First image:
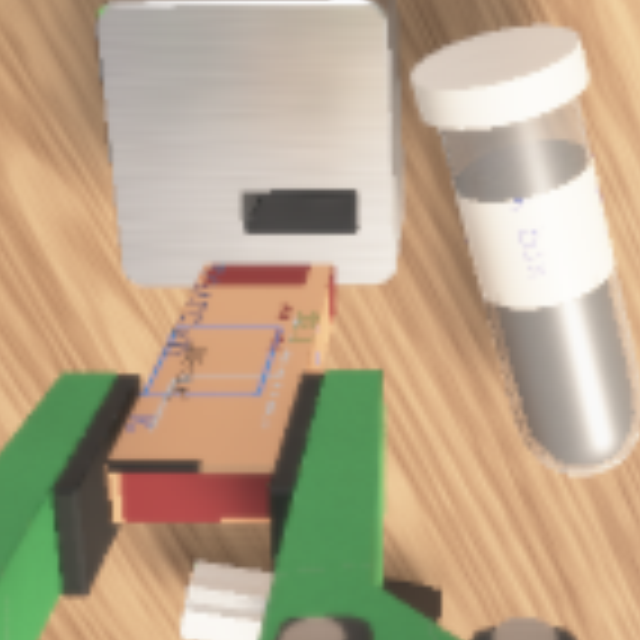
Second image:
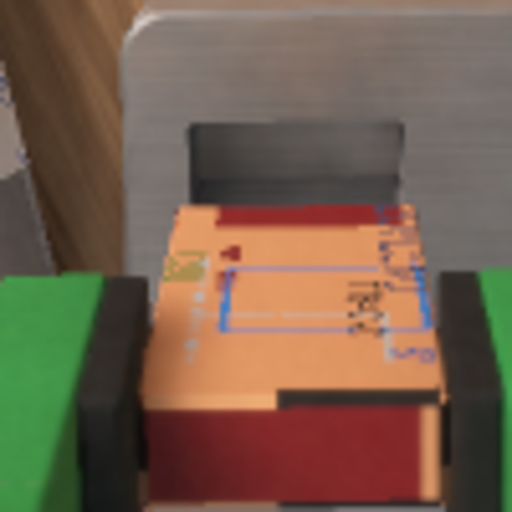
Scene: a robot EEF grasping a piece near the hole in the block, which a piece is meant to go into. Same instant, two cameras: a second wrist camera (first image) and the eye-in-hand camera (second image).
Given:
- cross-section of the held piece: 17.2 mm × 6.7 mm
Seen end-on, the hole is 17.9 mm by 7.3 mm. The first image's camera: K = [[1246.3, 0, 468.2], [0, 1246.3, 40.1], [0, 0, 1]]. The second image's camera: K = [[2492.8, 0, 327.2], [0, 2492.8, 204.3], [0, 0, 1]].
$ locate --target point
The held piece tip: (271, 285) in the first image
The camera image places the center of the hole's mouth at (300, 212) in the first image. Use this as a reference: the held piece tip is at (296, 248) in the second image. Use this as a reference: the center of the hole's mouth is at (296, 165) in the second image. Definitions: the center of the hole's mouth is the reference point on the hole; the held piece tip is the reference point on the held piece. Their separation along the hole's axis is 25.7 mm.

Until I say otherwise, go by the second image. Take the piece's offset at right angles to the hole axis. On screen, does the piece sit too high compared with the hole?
No
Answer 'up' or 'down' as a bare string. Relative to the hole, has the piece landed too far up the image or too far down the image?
down
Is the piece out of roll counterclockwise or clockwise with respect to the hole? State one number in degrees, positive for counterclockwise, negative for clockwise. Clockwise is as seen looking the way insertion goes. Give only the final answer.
0
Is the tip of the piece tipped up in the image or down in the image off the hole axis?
up
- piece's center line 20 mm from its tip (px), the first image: (242, 362)
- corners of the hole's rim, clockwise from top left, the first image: (239, 190), (357, 189), (359, 233), (243, 234)
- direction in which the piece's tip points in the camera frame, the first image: [0.01, -0.26, 0.97]
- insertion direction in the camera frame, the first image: [0.01, -0.30, 0.96]
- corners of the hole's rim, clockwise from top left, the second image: (187, 122), (404, 119), (405, 207), (189, 210)
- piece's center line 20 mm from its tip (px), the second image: (295, 325)
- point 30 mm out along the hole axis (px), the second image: (294, 241)
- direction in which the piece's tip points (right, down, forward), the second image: [-0.01, -0.23, 0.97]
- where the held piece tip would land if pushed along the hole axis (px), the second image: (298, 182)
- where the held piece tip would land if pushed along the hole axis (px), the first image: (298, 203)
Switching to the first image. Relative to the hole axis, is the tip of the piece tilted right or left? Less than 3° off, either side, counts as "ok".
ok
